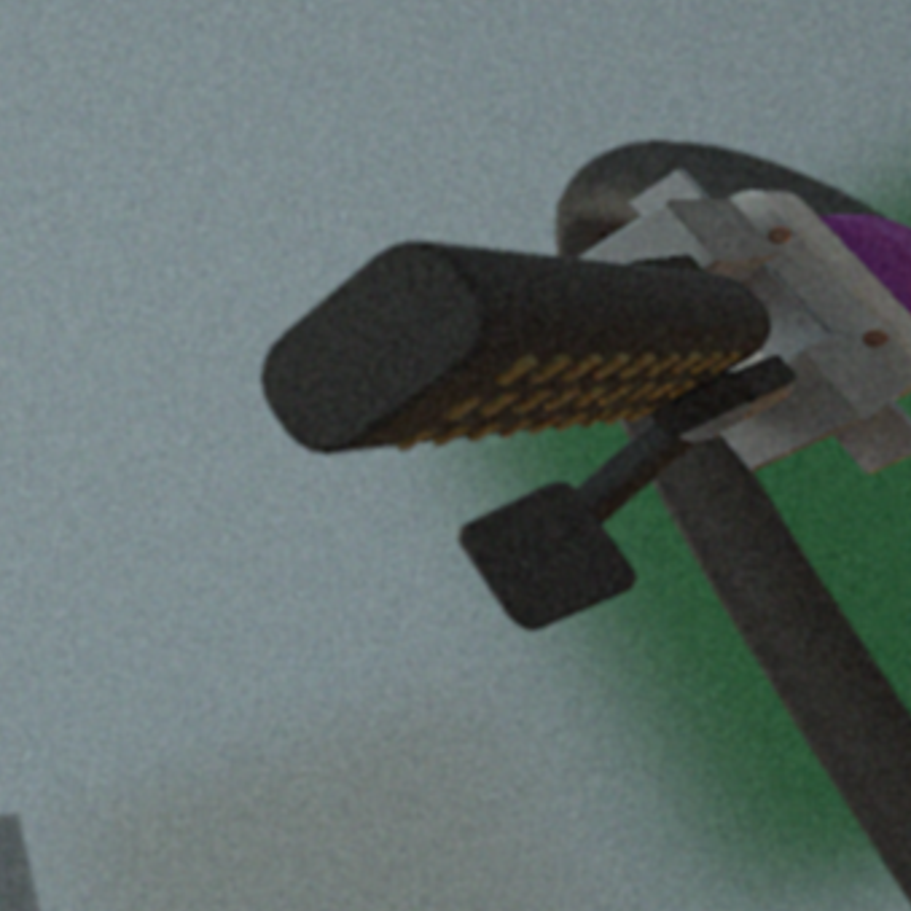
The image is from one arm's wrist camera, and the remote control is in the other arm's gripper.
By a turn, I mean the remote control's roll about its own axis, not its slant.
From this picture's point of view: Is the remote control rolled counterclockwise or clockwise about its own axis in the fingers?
Counterclockwise

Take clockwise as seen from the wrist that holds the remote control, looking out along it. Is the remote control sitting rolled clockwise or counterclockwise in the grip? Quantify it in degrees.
3 degrees clockwise
